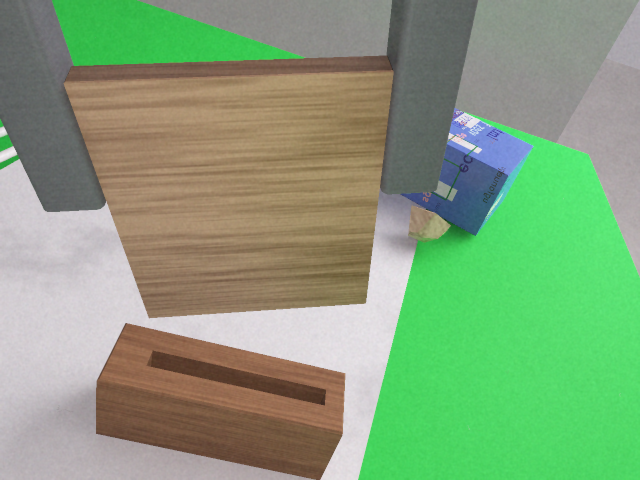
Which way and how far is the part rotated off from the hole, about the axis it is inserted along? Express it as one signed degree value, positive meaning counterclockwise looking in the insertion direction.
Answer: +11°
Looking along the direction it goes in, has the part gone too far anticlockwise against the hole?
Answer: Yes
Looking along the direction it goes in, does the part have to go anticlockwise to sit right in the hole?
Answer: No
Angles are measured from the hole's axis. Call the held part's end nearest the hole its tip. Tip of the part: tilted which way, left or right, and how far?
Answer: 13° to the right
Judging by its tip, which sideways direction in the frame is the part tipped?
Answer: Right
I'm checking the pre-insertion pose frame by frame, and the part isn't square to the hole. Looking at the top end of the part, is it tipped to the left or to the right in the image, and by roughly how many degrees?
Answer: To the left, about 13°
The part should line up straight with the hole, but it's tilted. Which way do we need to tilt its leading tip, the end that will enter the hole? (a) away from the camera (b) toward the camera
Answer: b
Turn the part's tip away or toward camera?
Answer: toward
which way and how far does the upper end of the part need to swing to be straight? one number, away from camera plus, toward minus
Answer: +10°
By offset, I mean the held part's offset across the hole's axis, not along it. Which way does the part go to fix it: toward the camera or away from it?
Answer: Away from the camera, 5.5 mm.
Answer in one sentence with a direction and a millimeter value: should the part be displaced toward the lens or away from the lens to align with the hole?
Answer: It should be displaced 5.5 mm away from the lens.
